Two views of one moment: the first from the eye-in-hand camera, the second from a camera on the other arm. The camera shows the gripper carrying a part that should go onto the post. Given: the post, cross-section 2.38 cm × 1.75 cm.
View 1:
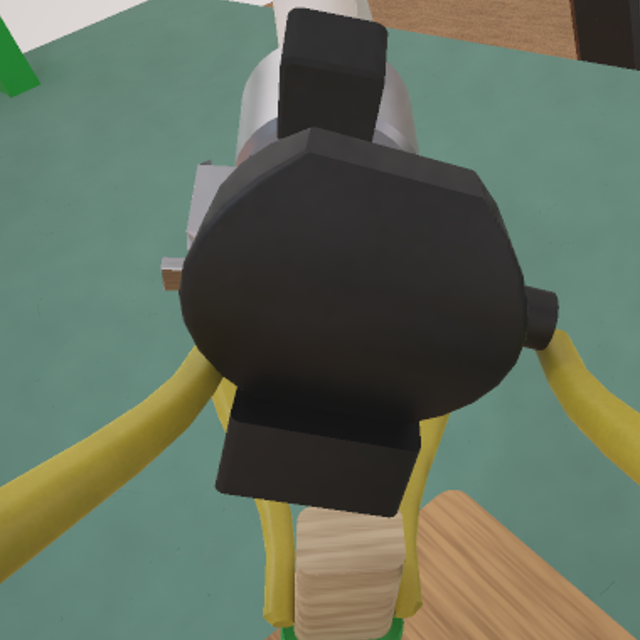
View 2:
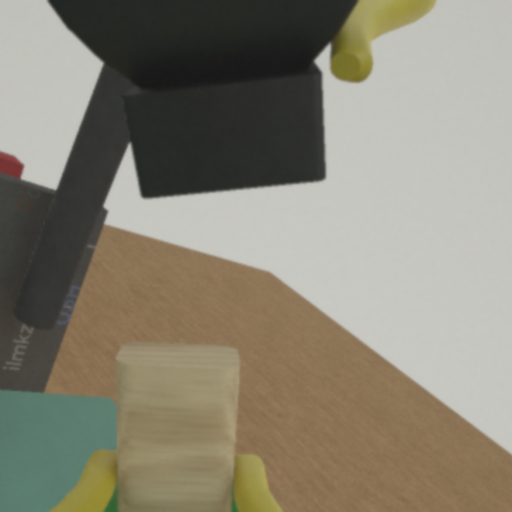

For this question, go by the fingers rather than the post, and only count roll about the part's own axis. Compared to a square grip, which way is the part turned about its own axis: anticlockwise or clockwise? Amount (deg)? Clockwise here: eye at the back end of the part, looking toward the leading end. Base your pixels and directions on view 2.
anticlockwise, 2°
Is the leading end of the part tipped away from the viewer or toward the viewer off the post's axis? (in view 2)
away
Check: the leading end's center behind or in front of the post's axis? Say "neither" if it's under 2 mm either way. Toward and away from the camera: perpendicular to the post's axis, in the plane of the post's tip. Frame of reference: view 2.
behind
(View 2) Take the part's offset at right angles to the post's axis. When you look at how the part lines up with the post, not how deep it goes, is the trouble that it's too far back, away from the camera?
Yes
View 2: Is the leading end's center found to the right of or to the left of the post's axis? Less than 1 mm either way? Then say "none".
right
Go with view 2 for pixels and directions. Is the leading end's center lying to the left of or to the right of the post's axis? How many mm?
right, 10 mm
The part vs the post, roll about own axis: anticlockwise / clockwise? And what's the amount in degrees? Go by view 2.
clockwise, 5°
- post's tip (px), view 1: (351, 537)
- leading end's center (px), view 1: (312, 457)
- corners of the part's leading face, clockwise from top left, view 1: (235, 401), (393, 428), (397, 520), (212, 493)
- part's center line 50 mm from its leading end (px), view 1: (379, 224)
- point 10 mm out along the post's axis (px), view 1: (354, 512)
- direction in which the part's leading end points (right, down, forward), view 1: [-0.31, 0.84, 0.44]
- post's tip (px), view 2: (179, 354)
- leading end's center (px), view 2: (235, 174)
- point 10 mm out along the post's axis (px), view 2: (180, 304)
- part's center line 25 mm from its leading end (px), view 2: (218, 16)
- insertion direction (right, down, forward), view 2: [-0.06, 0.93, 0.36]
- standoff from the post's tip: 34 mm
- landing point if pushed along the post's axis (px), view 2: (226, 352)
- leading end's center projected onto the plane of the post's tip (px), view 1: (307, 553)
